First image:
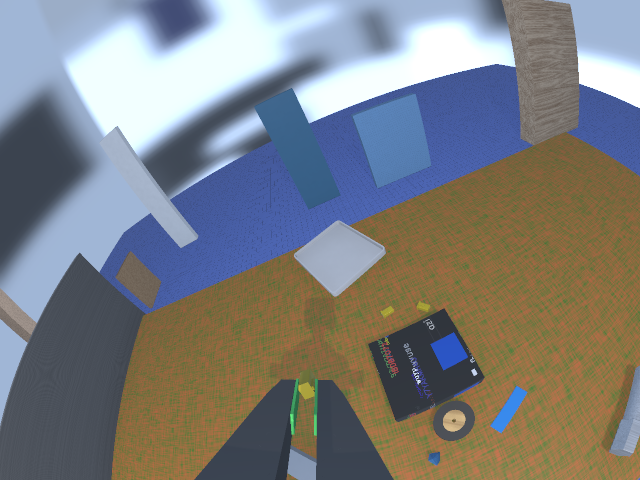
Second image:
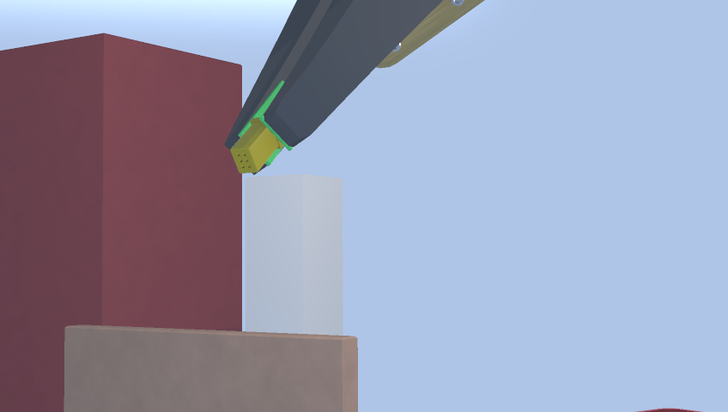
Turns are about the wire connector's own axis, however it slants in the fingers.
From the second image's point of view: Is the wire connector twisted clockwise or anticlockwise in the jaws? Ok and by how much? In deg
27.2° clockwise

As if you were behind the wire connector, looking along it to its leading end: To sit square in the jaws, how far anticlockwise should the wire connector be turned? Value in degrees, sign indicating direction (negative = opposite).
-27.2

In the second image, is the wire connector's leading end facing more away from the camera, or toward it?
toward
